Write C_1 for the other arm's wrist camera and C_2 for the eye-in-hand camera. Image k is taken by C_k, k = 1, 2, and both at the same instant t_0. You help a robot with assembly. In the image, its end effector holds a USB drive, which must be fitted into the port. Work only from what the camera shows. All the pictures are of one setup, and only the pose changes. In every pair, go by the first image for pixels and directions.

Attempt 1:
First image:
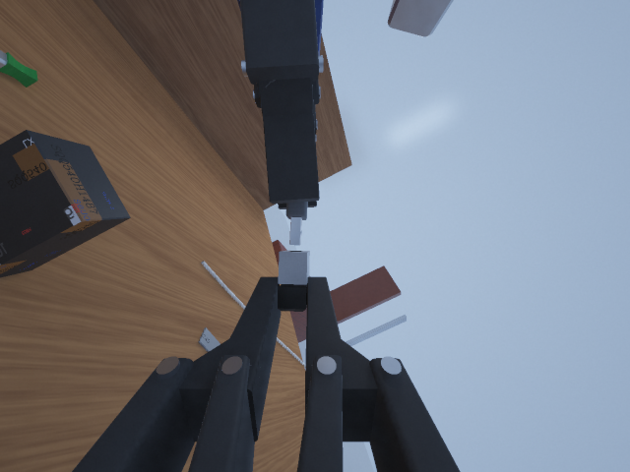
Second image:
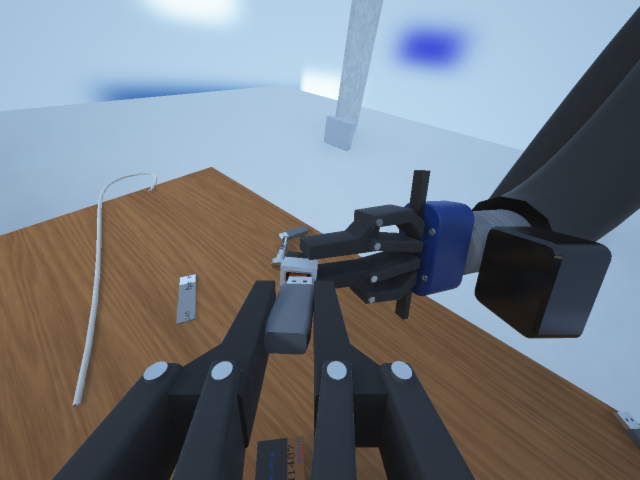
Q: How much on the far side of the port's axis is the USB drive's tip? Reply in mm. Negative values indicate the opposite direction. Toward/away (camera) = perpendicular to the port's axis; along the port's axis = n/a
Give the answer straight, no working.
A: -2
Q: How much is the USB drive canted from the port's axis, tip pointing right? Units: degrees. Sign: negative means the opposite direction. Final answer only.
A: -1
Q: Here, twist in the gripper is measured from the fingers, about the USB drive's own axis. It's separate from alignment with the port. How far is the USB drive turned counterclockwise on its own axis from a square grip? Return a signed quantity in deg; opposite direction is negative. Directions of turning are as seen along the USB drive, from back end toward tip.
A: 0

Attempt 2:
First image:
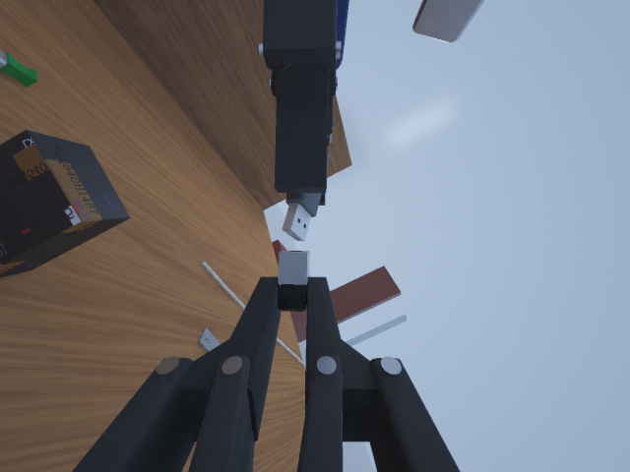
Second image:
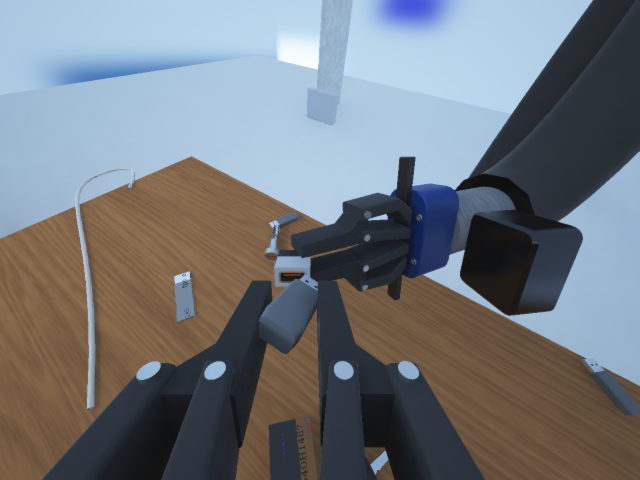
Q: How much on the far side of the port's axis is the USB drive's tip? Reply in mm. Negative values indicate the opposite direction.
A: -11
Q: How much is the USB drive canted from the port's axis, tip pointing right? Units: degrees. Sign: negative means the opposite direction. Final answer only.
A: -13
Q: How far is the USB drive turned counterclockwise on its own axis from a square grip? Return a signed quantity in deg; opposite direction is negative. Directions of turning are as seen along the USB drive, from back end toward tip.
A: -27
